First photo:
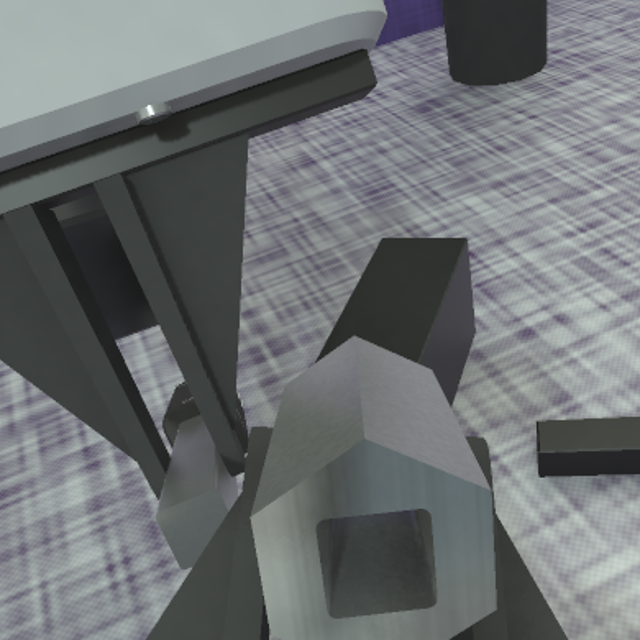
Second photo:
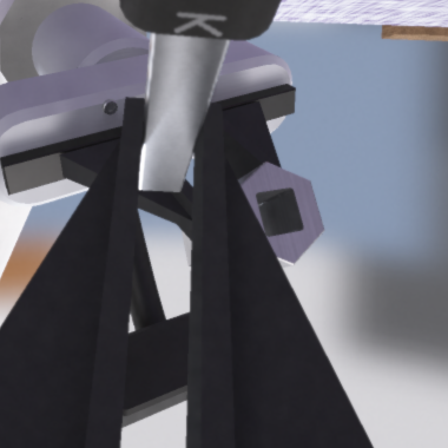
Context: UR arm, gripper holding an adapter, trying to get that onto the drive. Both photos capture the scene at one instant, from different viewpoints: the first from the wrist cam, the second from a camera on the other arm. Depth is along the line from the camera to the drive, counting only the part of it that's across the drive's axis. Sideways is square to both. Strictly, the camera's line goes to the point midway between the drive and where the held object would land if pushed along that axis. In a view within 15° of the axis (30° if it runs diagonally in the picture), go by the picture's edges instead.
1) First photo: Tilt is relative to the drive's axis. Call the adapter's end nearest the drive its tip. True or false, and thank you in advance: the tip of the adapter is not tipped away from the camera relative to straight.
True

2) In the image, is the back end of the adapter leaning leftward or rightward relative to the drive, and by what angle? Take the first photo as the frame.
Leftward, 10.7°

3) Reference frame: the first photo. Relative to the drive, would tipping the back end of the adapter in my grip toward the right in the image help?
Yes

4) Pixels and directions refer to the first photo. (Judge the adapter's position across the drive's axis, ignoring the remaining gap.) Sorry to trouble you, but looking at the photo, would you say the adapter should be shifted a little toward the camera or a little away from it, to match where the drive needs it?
away

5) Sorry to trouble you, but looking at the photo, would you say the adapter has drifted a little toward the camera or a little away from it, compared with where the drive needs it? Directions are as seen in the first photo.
toward

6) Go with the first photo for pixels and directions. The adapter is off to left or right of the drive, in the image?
Right

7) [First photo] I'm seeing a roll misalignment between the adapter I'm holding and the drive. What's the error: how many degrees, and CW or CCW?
14.2° CW
